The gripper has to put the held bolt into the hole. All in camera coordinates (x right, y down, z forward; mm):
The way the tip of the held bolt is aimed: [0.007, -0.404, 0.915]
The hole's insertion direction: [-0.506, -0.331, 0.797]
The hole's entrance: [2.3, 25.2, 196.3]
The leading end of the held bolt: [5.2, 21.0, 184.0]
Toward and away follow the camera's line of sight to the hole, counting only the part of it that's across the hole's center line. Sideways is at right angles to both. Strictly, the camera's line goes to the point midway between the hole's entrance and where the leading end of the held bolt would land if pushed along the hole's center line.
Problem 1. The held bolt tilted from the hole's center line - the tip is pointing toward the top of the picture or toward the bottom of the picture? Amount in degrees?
up, 23 degrees

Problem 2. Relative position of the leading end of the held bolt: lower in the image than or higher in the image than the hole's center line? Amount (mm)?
higher, 4.1 mm

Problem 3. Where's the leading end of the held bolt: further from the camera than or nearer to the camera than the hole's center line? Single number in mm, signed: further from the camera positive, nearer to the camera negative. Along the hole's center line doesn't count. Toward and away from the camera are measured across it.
-8.0

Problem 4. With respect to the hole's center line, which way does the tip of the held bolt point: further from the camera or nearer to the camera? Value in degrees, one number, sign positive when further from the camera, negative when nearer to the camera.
21
